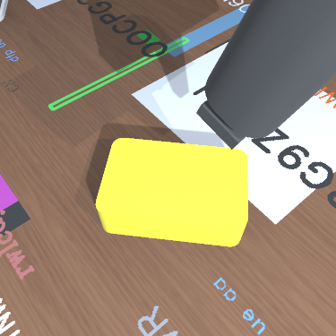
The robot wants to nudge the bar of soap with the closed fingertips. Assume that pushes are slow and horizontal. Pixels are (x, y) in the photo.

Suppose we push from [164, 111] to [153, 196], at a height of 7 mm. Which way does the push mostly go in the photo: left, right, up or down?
down

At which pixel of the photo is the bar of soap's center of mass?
[175, 190]

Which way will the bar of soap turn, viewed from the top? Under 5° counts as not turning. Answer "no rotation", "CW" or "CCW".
CCW
